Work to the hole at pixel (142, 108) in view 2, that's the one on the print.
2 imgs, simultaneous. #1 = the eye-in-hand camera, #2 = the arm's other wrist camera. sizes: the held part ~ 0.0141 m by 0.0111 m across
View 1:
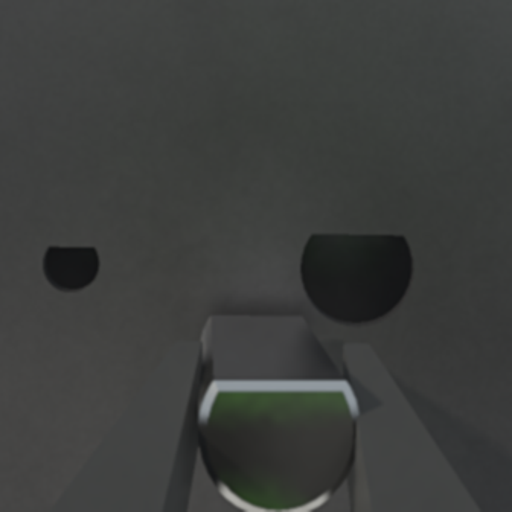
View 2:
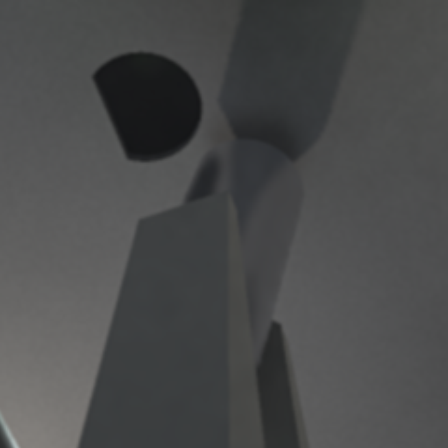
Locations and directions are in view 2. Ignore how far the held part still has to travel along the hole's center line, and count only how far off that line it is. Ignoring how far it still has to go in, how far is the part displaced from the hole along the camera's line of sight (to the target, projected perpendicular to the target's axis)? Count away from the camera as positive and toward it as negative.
+7.7 mm
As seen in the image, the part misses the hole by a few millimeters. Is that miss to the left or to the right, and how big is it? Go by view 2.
To the right, 14.0 mm
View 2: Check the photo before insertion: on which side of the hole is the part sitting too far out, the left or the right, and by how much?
The right, 14.0 mm
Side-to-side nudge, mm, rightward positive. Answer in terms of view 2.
-14.0 mm
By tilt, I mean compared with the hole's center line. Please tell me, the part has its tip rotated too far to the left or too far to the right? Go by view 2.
Too far to the right.
